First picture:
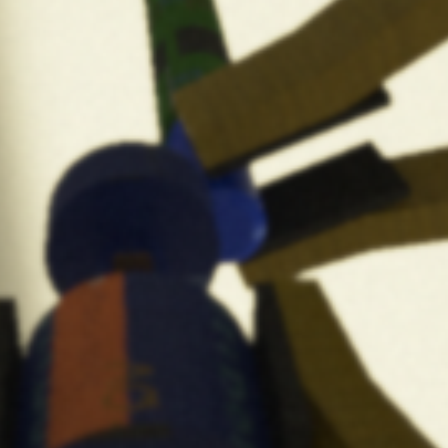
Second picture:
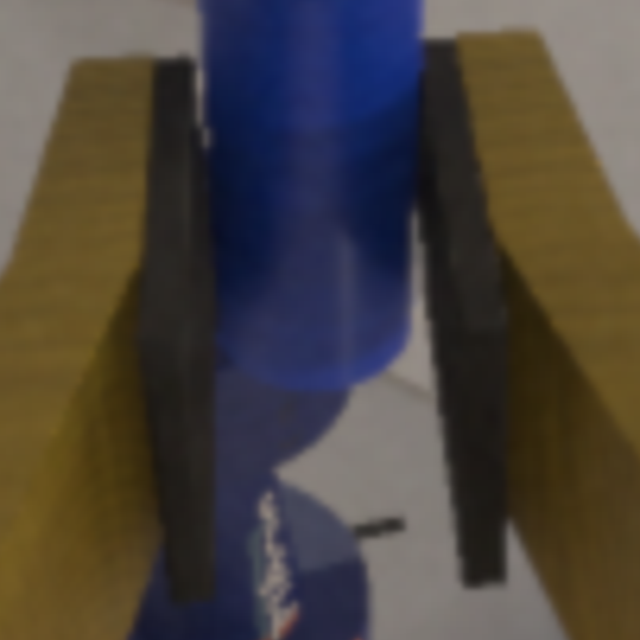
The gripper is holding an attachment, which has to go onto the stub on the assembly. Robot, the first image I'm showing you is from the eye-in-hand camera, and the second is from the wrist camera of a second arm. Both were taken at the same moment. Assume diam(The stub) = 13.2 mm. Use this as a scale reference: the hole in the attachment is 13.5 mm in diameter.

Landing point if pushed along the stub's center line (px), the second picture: [186, 227]
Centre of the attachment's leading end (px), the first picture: [129, 217]
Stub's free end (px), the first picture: [223, 234]
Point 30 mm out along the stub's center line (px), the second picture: [316, 619]
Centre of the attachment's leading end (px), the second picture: [188, 249]
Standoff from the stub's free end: 2.1 mm
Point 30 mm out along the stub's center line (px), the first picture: [244, 347]
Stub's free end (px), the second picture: [313, 340]
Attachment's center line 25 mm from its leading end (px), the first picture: [134, 309]
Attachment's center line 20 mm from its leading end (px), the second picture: [200, 438]
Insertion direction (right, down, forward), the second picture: [-0.04, -0.74, -0.67]
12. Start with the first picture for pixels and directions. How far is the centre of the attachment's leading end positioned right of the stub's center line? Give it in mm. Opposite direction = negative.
-13.4
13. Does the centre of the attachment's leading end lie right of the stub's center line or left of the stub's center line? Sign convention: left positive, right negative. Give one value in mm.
13.4
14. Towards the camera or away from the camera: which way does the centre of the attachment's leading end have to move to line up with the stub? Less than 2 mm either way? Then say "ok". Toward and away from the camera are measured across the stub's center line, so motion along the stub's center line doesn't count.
Away
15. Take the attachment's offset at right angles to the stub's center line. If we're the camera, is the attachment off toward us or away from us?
toward us
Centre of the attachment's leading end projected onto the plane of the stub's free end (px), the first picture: [129, 210]
